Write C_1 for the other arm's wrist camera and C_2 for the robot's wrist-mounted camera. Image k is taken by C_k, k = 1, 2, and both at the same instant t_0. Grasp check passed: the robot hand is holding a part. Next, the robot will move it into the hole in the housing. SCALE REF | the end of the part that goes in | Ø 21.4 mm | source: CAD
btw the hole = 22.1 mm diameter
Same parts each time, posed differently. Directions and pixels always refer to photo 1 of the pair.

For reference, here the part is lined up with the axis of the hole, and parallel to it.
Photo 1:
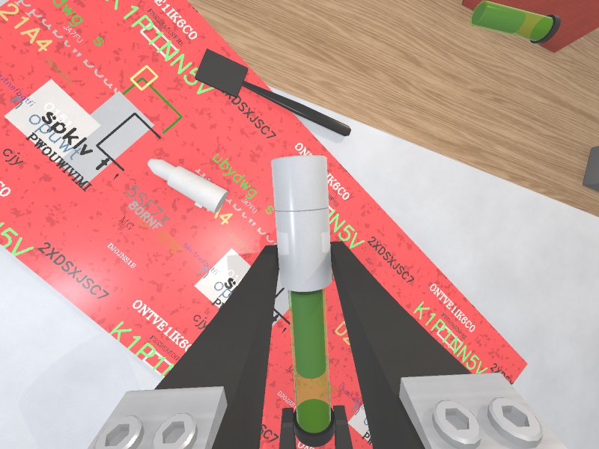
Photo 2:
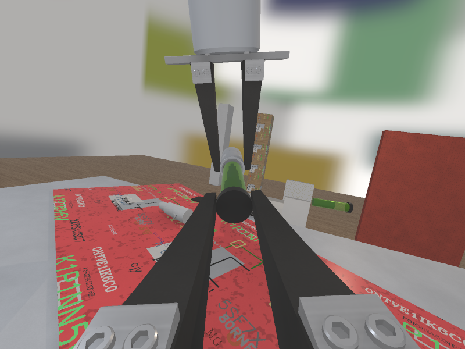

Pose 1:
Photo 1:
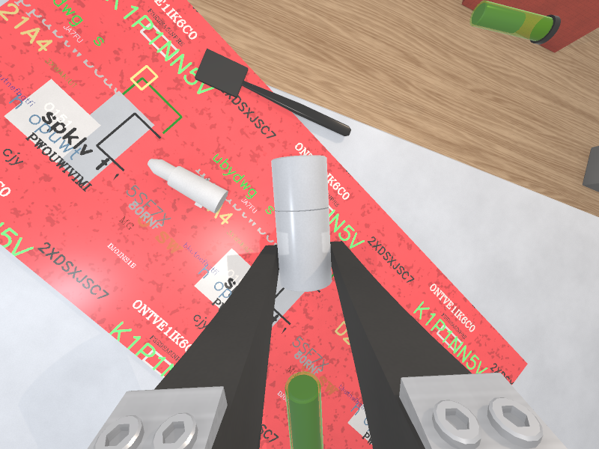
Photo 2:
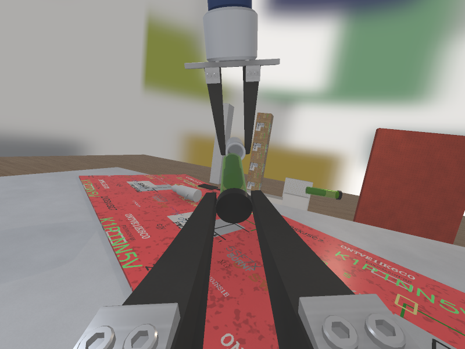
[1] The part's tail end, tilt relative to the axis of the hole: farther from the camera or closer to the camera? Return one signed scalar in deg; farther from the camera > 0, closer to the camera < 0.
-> 7.4
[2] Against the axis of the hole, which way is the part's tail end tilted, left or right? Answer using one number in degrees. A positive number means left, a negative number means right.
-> -0.1
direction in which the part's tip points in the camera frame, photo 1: [-0.06, -0.96, -0.27]
